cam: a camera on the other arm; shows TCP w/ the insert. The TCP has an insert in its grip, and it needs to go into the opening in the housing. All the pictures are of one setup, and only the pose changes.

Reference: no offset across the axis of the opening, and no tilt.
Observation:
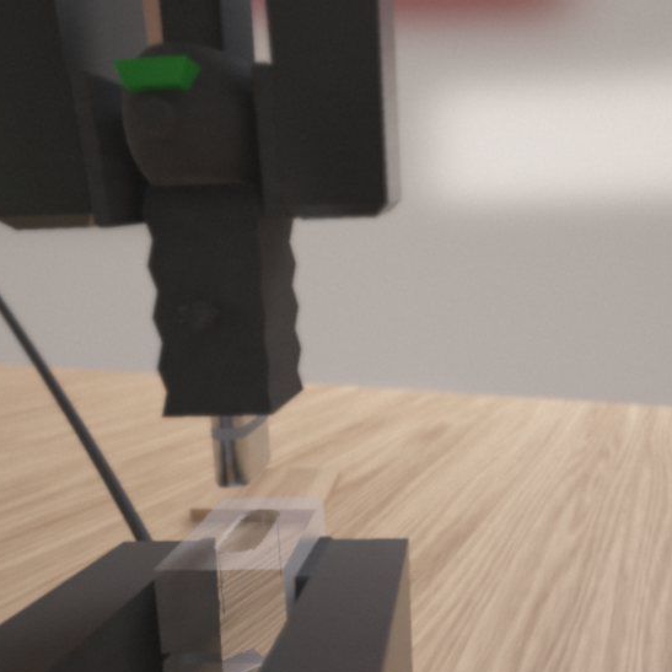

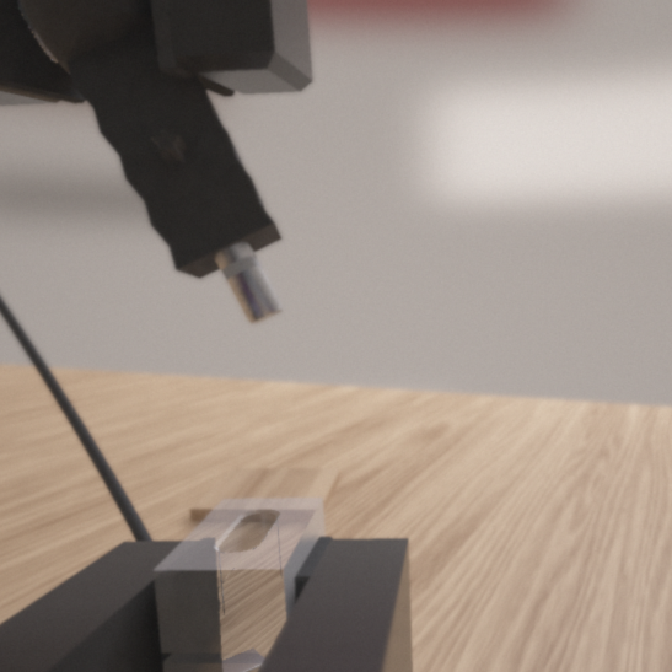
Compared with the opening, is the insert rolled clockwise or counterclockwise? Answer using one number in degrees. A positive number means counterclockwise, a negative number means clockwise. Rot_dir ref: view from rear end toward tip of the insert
12
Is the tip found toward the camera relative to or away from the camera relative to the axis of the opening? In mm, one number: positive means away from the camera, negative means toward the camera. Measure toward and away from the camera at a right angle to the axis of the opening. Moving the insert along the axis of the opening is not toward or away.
4.9
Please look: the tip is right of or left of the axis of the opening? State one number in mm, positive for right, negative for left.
4.7
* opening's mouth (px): (249, 529)

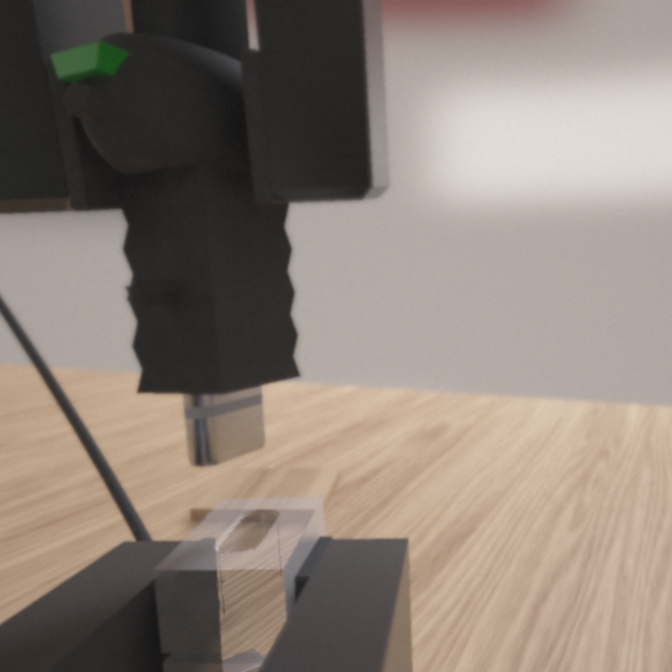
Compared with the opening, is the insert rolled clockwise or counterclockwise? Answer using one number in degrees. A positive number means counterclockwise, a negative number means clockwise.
-20
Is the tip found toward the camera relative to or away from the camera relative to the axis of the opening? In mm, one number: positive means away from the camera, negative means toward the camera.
2.0
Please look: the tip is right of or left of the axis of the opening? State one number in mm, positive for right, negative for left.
-1.9
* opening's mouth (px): (249, 529)

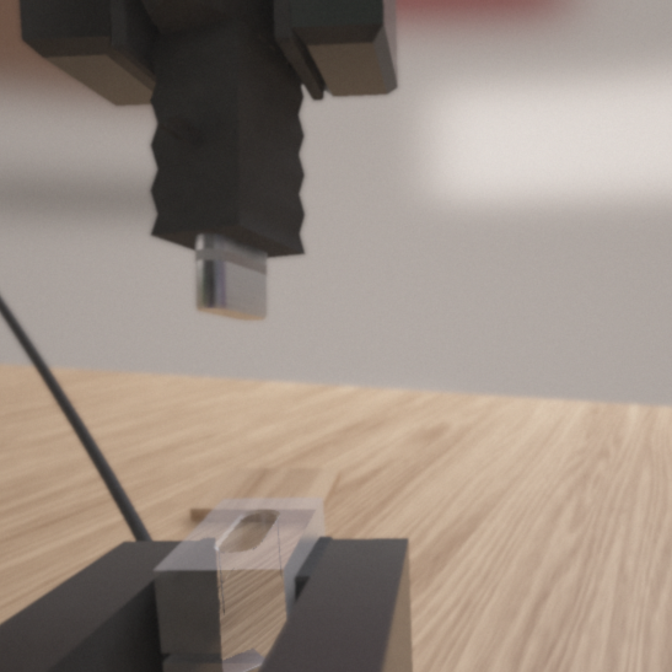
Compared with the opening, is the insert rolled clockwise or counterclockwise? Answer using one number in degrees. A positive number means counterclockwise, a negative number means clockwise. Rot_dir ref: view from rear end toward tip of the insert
-16
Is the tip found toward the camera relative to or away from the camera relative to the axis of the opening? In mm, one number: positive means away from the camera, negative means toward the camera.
6.1
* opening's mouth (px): (249, 529)
